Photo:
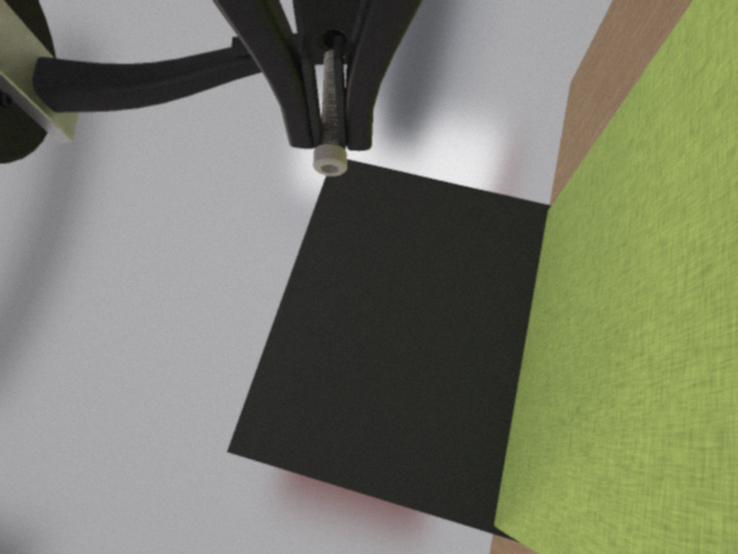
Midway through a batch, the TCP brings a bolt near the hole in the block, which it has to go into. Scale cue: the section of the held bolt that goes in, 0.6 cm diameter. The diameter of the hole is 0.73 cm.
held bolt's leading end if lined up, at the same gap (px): (333, 56)
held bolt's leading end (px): (334, 56)
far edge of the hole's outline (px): (333, 52)
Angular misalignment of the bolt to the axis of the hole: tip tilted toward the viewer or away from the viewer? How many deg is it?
toward, 3 degrees
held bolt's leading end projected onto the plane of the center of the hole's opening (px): (335, 43)
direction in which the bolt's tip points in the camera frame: [0.01, -0.96, 0.27]
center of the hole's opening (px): (334, 43)
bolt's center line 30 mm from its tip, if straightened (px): (330, 144)
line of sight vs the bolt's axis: 50 degrees
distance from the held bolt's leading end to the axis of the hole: 0.2 mm
